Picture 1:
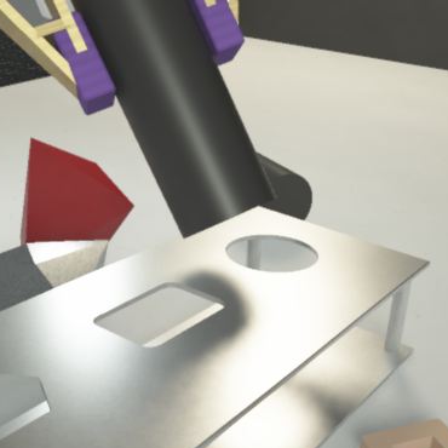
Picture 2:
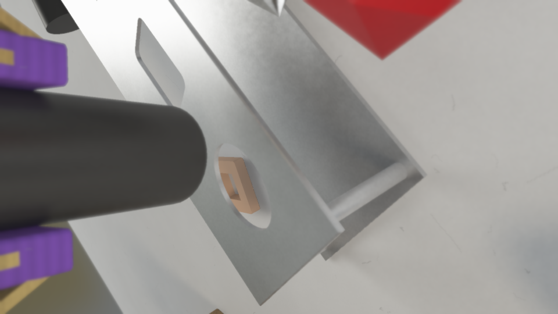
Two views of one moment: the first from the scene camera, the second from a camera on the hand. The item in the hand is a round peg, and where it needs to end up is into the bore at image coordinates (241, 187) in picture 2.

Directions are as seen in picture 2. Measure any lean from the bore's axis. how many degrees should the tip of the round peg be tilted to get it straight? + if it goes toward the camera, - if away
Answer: +32°

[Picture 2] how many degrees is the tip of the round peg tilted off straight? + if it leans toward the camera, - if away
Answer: -32°

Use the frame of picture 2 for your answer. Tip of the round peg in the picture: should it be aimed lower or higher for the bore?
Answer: higher

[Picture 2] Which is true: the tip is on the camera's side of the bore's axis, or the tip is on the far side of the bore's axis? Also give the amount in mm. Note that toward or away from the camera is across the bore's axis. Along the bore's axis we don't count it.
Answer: far side, 3.0 mm

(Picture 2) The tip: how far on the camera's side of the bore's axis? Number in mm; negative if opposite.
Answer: -3.0

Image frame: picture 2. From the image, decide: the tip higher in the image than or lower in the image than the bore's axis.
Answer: higher
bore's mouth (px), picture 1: [272, 252]
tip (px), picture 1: [230, 218]
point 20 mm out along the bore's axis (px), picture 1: [277, 187]
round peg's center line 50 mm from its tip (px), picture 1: [147, 39]
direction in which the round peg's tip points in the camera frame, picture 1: [0.40, 0.90, 0.16]
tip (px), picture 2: [167, 155]
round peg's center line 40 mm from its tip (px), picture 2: [32, 158]
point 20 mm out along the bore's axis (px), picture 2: [180, 218]
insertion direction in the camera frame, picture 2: [0.76, -0.38, 0.52]
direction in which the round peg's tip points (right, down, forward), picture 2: [0.47, -0.02, 0.88]
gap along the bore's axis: 14.7 mm
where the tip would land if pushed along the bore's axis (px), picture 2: [211, 136]
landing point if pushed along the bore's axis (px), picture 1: [227, 267]

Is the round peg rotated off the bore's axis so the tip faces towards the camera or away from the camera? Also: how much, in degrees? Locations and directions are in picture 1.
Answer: towards, 20 deg

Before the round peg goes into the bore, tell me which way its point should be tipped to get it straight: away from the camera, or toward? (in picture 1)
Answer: Away

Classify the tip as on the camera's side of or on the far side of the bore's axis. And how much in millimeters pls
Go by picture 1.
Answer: camera's side, 12.3 mm

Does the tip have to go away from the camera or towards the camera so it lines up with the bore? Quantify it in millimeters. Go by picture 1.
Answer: away, 12.3 mm
